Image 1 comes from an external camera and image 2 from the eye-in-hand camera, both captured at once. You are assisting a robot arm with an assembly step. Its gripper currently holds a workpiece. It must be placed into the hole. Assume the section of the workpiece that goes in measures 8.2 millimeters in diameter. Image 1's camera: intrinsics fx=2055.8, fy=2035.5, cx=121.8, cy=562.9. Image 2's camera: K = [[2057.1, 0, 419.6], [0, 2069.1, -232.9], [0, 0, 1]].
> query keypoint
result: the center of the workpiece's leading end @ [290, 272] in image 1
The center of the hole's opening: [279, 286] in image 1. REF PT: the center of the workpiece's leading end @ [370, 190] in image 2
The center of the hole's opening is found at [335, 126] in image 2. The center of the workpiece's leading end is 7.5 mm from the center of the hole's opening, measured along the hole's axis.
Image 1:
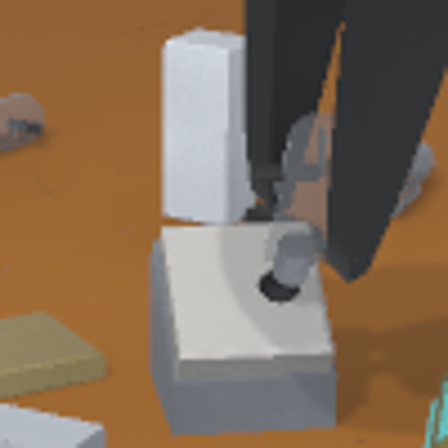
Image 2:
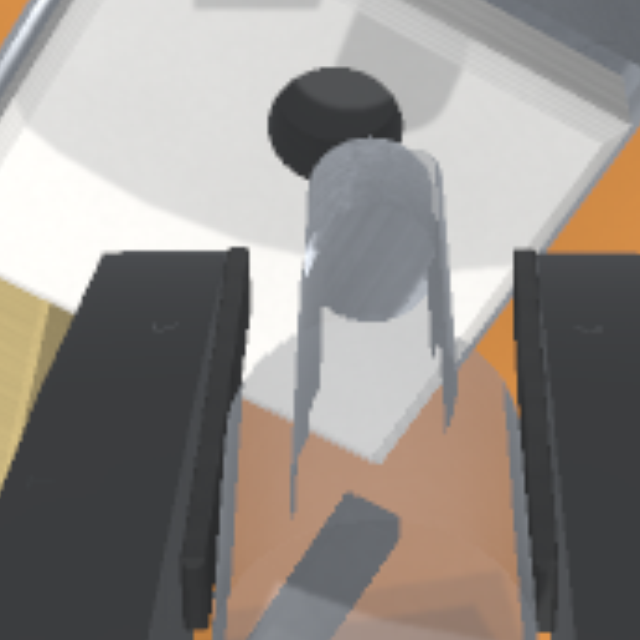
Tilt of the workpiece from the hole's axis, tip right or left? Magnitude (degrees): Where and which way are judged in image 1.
left, 3°

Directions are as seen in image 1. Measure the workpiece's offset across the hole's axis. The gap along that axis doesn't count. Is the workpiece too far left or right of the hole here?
right

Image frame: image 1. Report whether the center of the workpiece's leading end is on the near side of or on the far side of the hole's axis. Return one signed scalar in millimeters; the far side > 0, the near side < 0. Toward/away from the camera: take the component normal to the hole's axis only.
-1.8
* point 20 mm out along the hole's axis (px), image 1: [290, 227]
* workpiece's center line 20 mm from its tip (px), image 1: [307, 211]
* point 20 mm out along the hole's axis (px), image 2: [323, 304]
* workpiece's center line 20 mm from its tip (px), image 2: [372, 374]
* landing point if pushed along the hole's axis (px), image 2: [372, 129]
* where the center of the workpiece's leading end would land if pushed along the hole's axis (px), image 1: [285, 294]
